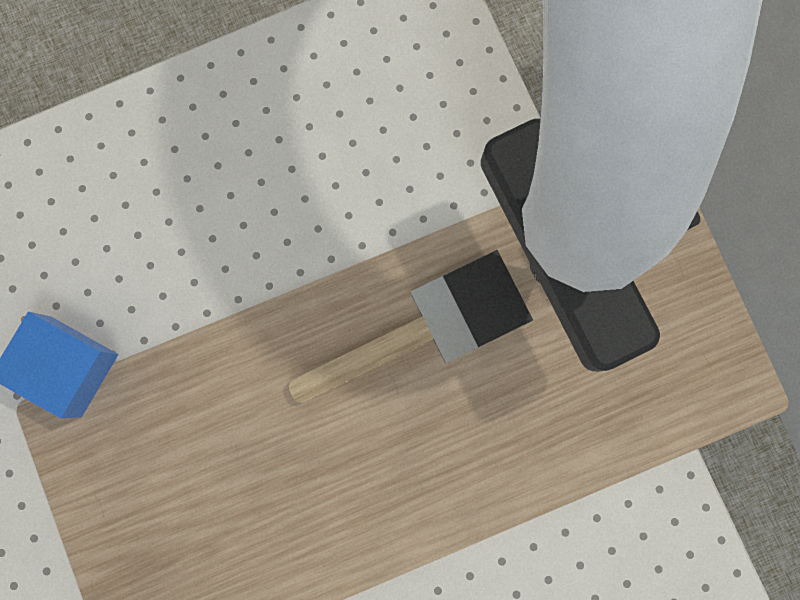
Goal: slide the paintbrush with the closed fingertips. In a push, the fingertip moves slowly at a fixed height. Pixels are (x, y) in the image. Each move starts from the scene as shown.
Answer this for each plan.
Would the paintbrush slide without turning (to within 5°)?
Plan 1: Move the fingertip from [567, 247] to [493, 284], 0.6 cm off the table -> Yes
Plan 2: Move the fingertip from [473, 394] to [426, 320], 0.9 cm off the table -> Yes
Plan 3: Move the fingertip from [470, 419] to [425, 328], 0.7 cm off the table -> No
